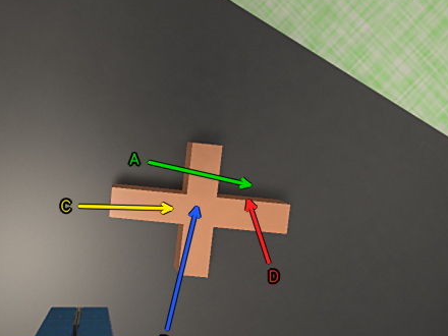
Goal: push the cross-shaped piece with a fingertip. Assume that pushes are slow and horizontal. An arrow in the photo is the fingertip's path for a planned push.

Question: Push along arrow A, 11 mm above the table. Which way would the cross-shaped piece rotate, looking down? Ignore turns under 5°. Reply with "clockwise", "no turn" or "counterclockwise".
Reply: clockwise
